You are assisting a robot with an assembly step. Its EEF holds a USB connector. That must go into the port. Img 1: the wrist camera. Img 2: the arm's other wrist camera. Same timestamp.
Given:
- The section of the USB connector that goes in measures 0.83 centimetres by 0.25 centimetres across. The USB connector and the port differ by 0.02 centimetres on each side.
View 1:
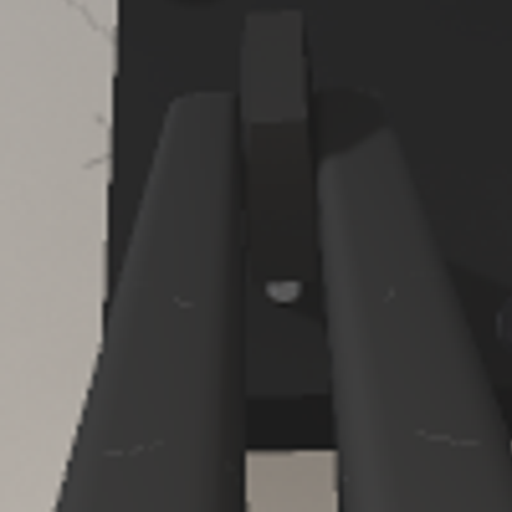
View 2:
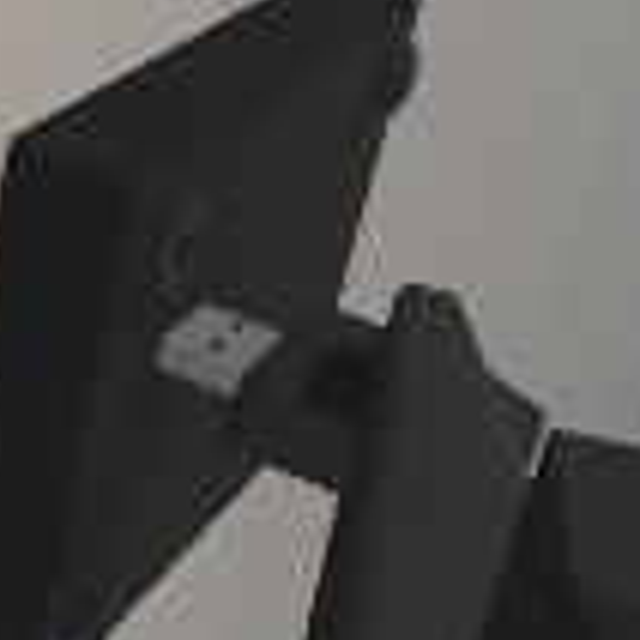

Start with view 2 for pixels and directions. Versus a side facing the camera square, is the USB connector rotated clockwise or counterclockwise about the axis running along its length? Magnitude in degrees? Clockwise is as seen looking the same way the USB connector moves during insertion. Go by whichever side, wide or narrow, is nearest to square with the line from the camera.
Counterclockwise, 28°

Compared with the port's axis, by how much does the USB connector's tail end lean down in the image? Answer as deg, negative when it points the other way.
0

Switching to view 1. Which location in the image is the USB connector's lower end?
(283, 264)

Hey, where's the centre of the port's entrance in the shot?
(283, 265)

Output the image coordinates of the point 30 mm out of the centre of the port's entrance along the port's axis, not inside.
(274, 20)

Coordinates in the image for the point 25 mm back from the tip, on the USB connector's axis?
(275, 65)

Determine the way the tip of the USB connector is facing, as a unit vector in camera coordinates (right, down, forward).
[0.01, 0.71, 0.71]

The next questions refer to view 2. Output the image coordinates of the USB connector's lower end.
(179, 333)

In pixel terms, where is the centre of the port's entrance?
(177, 332)

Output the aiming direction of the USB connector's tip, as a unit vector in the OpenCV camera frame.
[-0.92, -0.35, 0.18]

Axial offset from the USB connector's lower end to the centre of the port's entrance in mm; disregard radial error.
0 mm

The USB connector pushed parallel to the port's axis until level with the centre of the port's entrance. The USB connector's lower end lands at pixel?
(177, 332)

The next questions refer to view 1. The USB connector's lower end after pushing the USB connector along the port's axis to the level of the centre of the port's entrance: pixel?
(283, 265)

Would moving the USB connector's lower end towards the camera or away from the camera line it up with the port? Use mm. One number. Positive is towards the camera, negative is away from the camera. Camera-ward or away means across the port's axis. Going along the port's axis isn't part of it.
0
